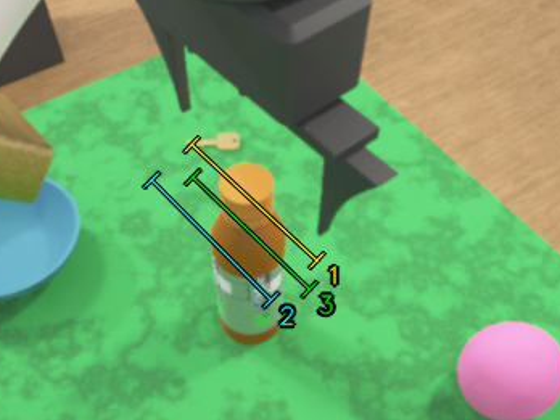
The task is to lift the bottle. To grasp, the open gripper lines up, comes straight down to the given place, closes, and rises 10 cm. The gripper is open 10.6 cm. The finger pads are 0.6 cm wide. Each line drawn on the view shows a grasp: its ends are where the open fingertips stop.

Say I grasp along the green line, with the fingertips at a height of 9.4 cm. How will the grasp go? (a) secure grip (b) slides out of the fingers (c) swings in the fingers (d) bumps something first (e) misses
a
